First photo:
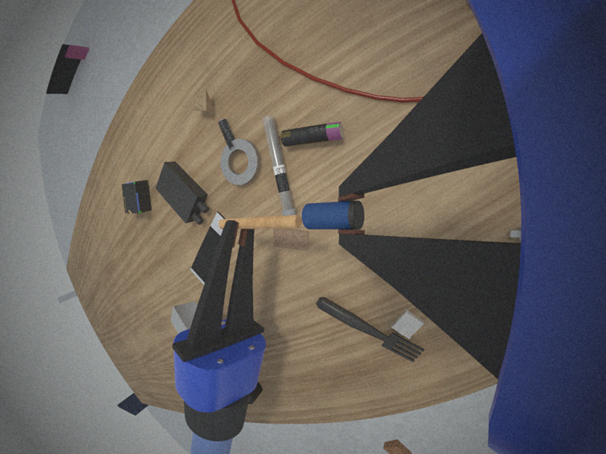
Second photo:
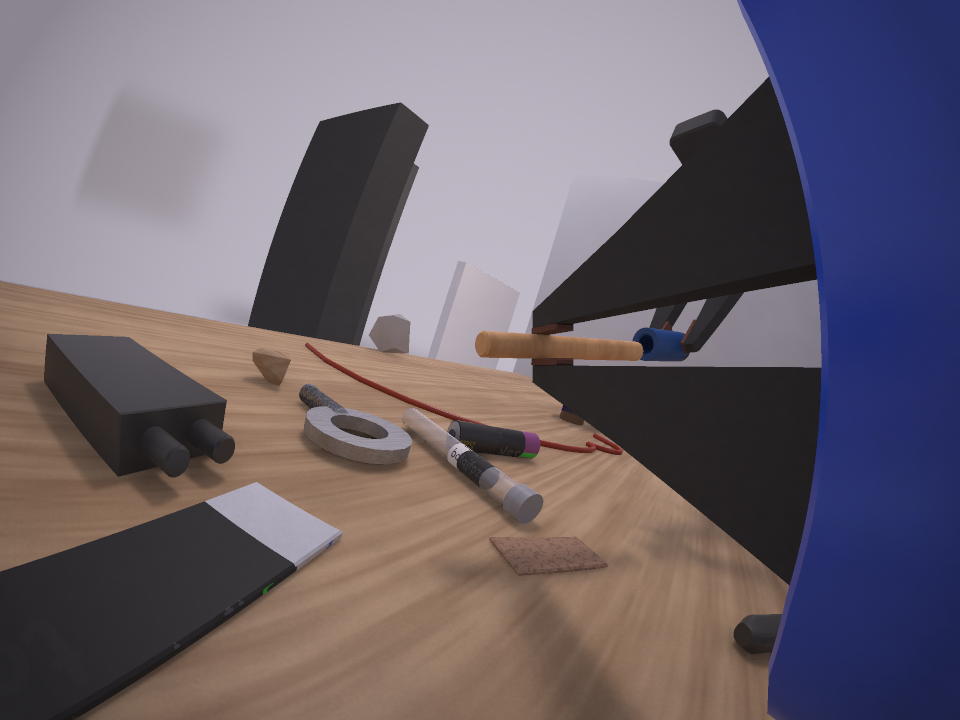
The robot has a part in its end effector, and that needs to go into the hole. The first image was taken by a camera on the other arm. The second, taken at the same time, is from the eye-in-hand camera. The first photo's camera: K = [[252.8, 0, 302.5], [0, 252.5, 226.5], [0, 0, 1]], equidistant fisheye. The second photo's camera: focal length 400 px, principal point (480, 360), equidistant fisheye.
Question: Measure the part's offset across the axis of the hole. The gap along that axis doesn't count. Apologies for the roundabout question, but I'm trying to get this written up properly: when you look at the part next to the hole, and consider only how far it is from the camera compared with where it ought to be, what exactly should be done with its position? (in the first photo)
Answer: Move it closer to the camera

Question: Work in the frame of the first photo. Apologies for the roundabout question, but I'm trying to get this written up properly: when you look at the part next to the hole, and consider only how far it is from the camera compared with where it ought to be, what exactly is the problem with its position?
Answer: It's too far from the camera

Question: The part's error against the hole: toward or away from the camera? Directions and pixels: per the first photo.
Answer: Away

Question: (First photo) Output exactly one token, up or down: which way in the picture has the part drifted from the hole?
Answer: down

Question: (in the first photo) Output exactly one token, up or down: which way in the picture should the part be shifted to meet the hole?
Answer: up
